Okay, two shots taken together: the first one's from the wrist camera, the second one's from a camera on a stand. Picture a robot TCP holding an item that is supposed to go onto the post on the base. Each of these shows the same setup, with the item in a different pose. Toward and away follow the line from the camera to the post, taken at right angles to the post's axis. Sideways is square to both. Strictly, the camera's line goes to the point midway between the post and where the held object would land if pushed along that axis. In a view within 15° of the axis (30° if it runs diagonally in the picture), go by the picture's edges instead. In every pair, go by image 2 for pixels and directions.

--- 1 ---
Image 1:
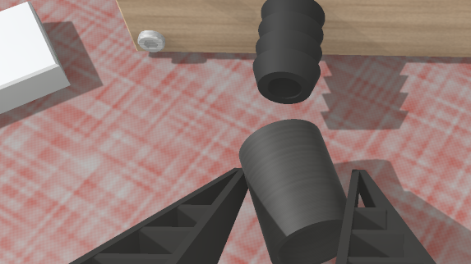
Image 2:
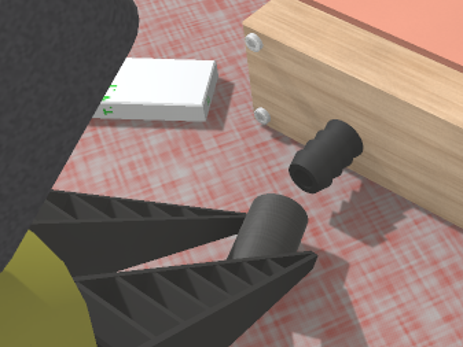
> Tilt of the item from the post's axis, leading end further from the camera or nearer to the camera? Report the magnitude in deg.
12° further

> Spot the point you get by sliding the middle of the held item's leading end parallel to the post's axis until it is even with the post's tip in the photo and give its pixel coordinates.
(303, 190)

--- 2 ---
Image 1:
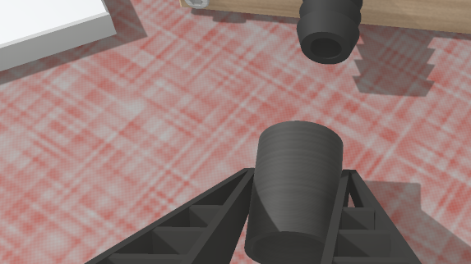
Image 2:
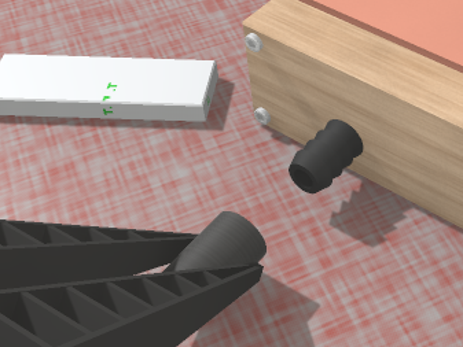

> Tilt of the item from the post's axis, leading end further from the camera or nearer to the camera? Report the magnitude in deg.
1° further

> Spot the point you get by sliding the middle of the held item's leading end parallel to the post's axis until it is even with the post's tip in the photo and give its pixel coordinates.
(296, 180)

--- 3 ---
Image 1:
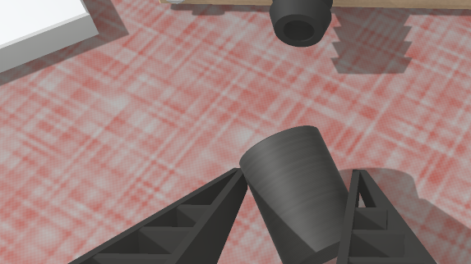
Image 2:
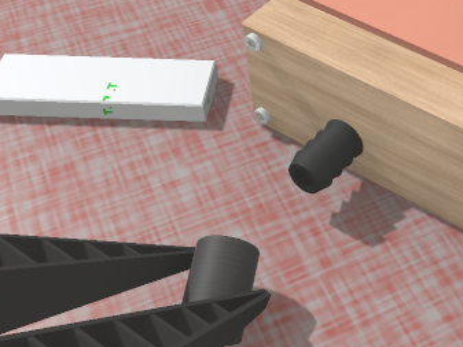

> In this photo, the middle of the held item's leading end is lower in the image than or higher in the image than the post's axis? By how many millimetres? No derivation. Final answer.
1 mm higher

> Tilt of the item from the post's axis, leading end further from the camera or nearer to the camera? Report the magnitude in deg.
1° further

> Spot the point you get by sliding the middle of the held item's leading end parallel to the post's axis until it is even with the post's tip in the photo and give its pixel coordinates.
(299, 177)

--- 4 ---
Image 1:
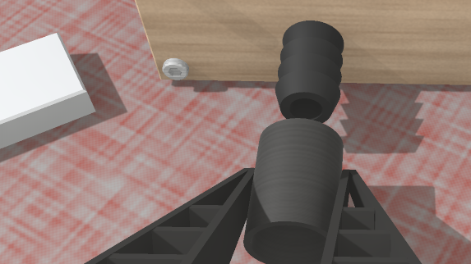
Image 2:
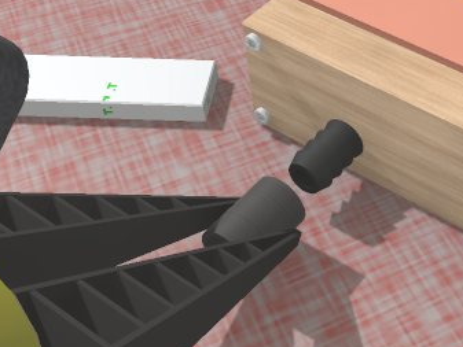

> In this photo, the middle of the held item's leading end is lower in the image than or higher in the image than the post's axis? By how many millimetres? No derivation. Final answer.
0 mm

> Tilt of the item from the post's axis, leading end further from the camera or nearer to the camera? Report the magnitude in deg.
0°

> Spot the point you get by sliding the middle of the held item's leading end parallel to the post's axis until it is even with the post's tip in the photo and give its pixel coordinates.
(302, 178)

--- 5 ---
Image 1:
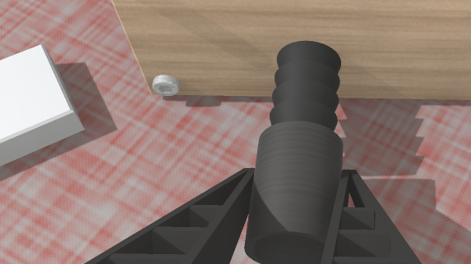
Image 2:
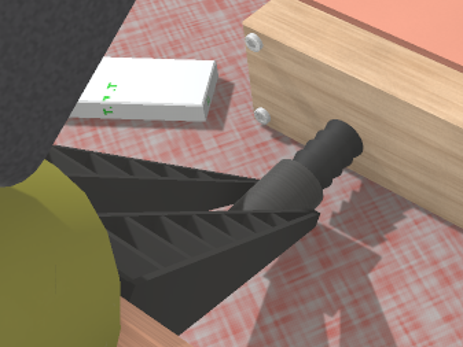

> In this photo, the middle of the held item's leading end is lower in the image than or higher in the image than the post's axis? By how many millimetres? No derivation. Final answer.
0 mm

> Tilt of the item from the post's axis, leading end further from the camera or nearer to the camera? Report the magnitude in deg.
0°

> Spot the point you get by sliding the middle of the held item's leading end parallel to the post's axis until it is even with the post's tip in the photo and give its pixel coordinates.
(303, 178)
